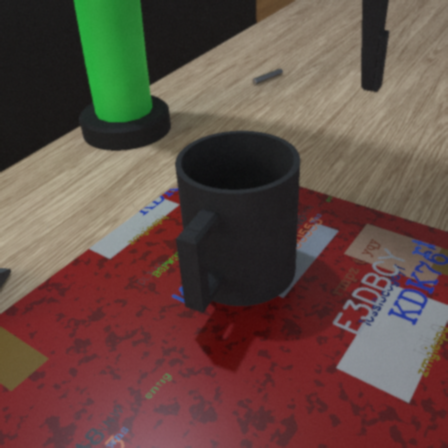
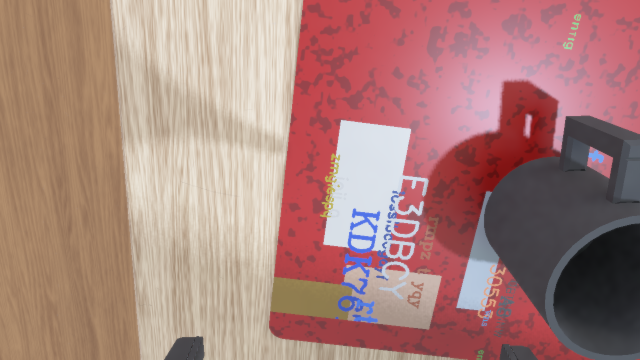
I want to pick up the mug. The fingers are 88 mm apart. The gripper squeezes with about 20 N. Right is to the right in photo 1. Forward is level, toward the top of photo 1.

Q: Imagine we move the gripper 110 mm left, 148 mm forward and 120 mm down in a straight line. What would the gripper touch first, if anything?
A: The mug
